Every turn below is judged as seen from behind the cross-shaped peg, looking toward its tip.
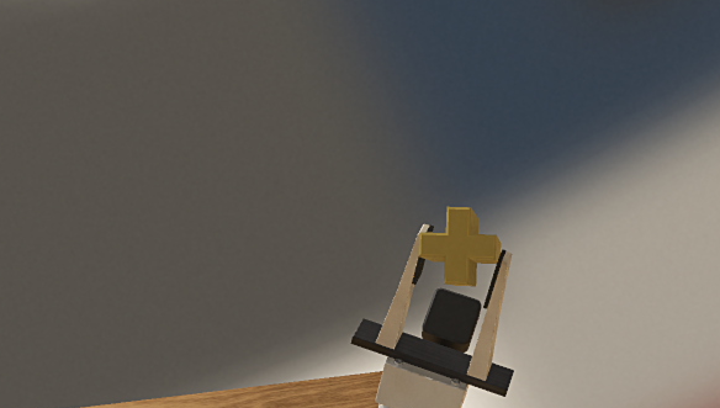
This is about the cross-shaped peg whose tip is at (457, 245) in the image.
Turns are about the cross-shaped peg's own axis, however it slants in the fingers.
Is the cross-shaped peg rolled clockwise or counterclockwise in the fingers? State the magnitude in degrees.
16° clockwise
